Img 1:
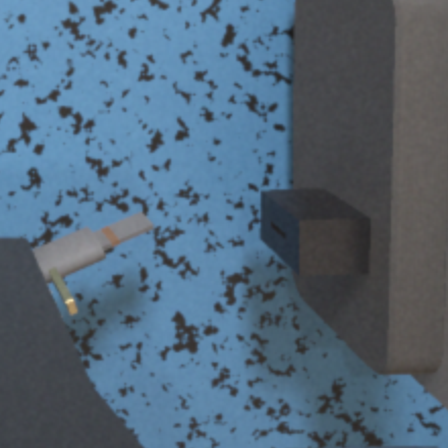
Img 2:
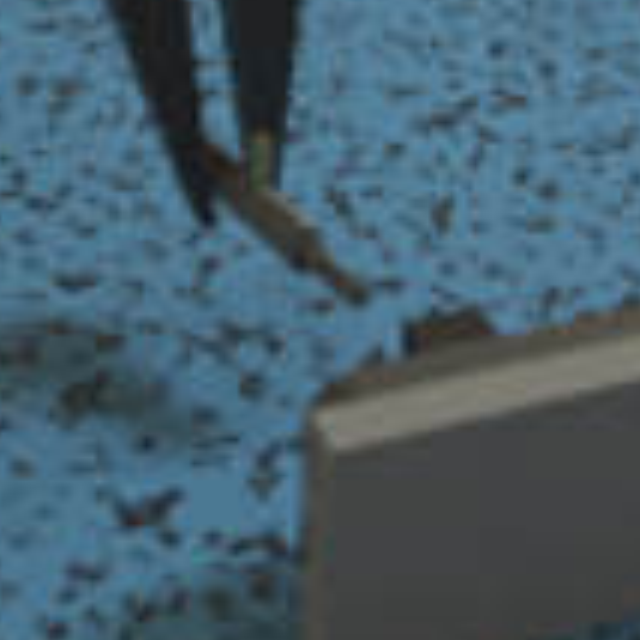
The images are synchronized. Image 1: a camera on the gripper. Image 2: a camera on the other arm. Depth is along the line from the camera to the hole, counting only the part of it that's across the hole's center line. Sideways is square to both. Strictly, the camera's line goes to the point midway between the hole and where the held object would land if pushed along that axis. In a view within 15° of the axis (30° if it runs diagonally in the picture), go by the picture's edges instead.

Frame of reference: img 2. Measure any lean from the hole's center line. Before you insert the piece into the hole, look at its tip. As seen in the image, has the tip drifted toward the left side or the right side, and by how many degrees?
The right side, 10 degrees
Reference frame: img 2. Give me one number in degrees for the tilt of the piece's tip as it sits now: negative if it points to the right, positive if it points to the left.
-10°
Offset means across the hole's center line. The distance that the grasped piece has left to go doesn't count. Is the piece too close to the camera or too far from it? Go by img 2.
Too far
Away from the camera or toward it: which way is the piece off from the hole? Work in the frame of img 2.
away
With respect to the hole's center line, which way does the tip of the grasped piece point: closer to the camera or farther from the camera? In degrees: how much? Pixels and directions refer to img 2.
Farther, 17°
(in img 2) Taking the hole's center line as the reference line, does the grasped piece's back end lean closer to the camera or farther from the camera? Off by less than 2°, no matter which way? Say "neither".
Closer
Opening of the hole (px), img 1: (278, 230)
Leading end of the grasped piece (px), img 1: (147, 219)
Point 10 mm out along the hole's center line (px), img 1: (221, 232)
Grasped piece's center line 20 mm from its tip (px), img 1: (49, 262)
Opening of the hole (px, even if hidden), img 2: (436, 360)
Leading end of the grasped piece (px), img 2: (361, 299)
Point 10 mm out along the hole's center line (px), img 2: (400, 312)
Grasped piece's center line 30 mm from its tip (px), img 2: (215, 170)
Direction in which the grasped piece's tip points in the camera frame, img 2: [0.62, 0.66, -0.42]
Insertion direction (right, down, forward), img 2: [0.36, 0.67, -0.64]
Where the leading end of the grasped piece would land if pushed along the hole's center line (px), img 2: (433, 400)
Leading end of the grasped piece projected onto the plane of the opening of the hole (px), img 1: (262, 215)
